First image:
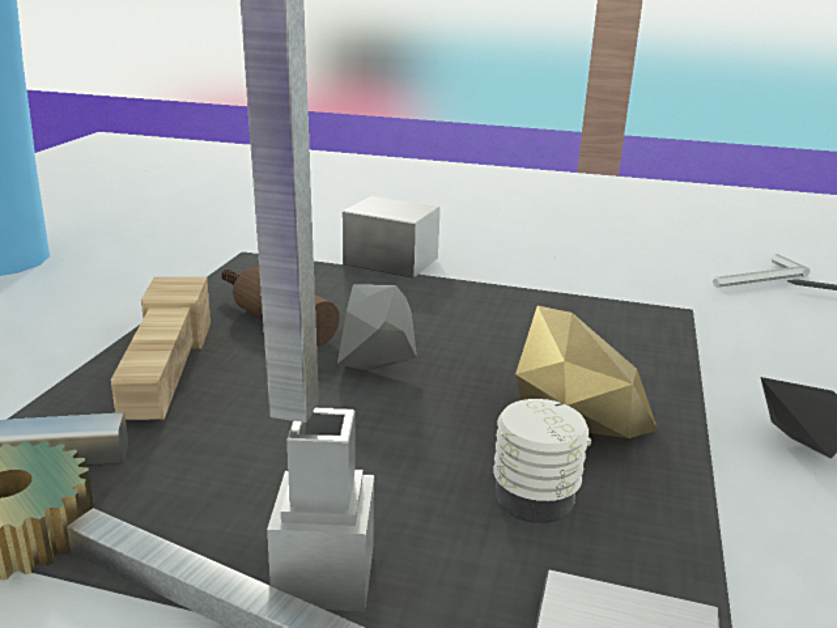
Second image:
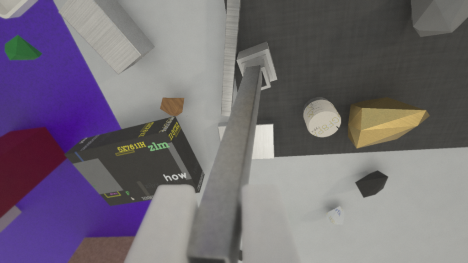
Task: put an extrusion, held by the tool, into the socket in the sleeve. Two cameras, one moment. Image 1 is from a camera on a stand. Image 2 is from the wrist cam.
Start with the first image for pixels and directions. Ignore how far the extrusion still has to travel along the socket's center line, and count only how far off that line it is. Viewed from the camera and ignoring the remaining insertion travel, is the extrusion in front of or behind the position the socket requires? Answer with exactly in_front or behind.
behind
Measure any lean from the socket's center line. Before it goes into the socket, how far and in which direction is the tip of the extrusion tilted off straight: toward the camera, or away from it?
4° away from the camera
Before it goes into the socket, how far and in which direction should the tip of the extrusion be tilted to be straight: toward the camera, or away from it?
4° toward the camera
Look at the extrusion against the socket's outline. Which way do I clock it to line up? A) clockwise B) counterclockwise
B
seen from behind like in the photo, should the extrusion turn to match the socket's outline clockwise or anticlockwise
anticlockwise
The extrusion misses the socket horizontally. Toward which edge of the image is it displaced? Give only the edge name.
left
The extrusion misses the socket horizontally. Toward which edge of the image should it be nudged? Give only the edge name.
right
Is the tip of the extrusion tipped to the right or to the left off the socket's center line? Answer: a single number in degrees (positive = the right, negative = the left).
1
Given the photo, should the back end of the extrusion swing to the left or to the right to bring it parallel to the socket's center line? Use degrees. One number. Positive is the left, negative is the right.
-1
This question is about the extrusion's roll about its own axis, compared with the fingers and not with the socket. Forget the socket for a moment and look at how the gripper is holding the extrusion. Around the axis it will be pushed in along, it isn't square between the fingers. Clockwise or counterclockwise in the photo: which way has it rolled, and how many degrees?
counterclockwise, 9 degrees
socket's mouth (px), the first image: (321, 423)
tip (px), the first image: (294, 409)
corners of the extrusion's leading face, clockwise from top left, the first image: (283, 395), (319, 401), (306, 423), (268, 417)
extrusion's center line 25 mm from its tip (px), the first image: (290, 323)
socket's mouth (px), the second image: (257, 81)
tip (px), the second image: (254, 73)
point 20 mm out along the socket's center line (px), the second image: (257, 92)
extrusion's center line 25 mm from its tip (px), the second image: (250, 88)
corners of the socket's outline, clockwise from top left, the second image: (247, 76), (262, 71), (266, 85), (252, 90)
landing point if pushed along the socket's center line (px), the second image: (254, 71)
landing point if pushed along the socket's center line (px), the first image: (295, 421)
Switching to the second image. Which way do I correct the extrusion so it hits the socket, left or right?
right
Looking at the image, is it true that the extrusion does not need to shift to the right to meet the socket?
No
